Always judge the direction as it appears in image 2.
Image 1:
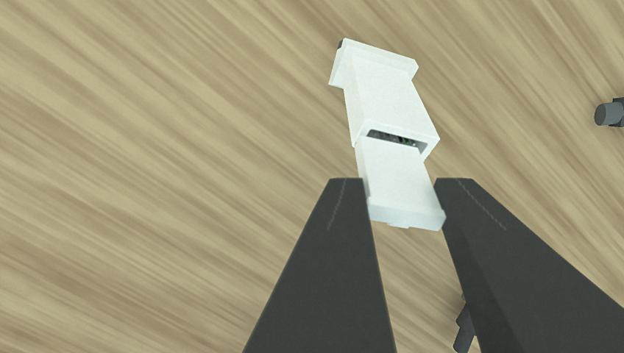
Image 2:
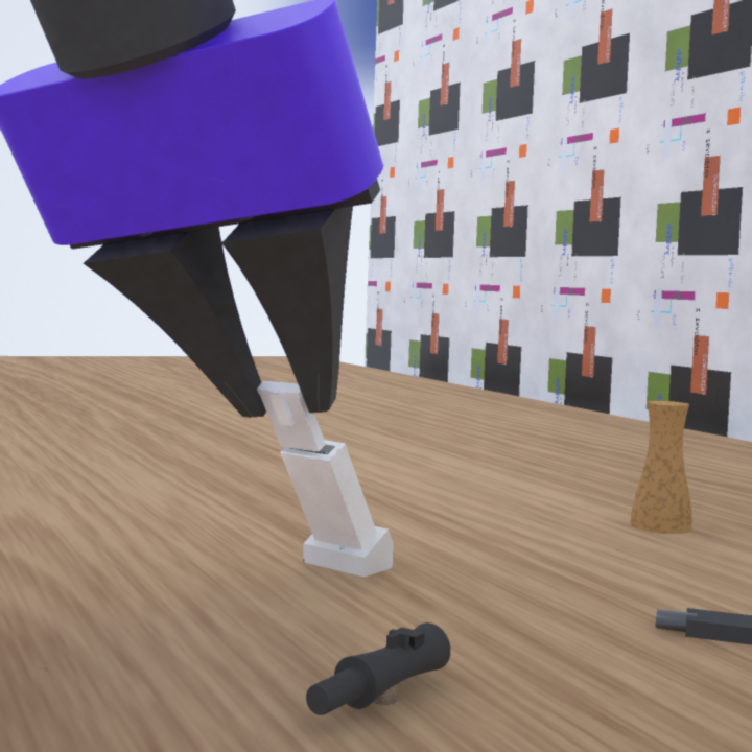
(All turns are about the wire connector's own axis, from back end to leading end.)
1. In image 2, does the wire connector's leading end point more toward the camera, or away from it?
Away
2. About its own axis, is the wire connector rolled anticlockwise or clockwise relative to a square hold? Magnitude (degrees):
Clockwise, 15 degrees
